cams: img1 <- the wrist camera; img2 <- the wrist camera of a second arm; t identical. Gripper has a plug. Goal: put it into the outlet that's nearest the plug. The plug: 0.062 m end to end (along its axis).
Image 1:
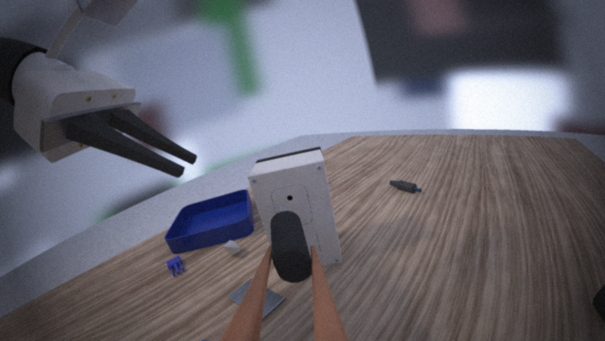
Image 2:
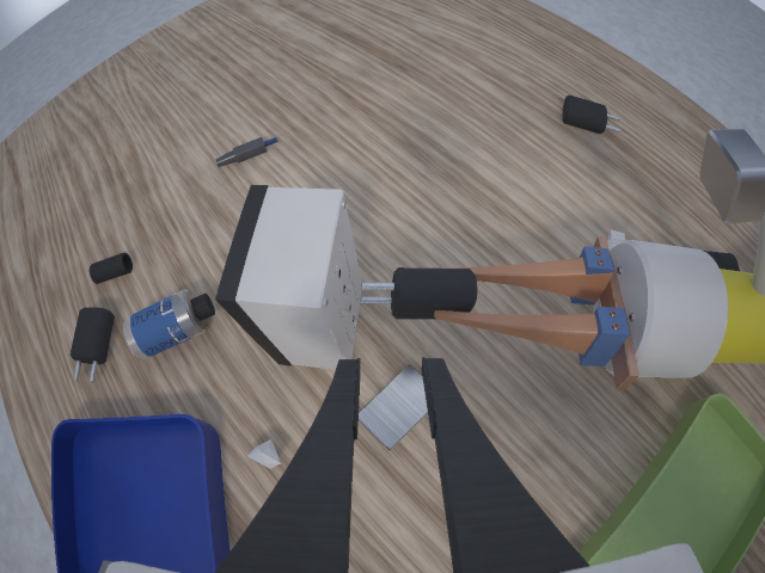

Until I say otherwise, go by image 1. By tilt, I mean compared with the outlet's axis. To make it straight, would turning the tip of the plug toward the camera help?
No

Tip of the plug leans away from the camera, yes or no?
No

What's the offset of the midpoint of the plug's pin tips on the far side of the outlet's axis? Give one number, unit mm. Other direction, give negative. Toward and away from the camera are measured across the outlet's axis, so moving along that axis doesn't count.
3

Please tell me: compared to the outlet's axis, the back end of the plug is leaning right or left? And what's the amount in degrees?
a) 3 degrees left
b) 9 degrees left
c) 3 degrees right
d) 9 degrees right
d

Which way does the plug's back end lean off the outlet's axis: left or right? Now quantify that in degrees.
right, 9 degrees

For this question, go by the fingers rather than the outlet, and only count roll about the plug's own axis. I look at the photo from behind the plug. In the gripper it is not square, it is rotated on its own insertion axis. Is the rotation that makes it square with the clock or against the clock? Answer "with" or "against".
with

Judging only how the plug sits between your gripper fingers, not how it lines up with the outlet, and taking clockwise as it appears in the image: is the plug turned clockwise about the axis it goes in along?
No
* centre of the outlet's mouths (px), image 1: (292,207)
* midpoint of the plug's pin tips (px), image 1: (285,215)
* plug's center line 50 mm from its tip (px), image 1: (291,255)
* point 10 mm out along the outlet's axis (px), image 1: (291,212)
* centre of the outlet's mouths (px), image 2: (342,281)
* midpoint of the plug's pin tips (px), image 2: (360,293)
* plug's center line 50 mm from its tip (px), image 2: (449,294)
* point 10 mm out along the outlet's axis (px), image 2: (359,282)
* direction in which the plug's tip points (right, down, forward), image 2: [-1.00, -0.01, -0.07]
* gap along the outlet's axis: 11 mm
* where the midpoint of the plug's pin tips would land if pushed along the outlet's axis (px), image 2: (340,291)
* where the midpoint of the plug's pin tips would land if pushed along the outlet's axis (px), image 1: (286,209)

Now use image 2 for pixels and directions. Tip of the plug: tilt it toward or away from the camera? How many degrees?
Away, 9°
